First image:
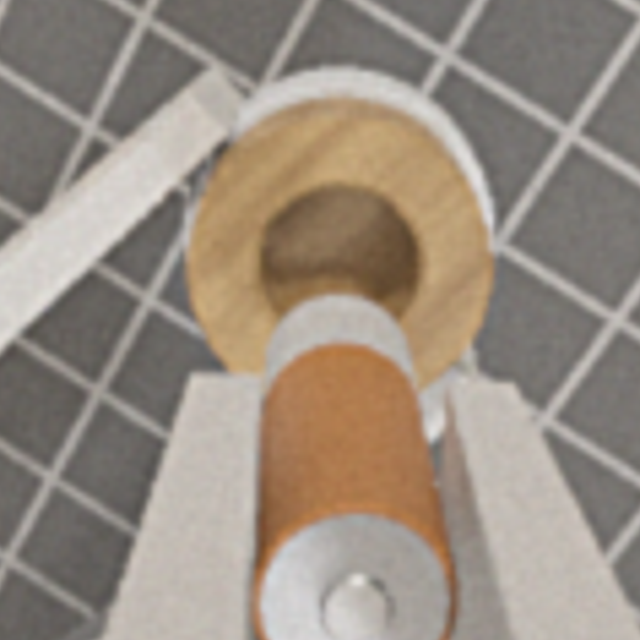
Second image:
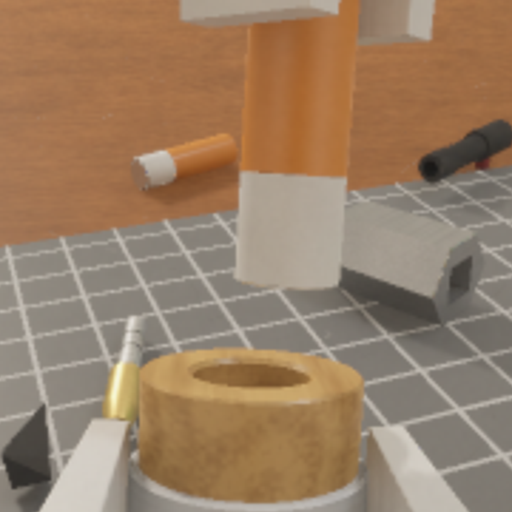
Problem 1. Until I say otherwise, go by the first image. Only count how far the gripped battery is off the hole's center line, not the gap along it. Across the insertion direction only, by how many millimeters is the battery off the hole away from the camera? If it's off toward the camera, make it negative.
+5.9 mm
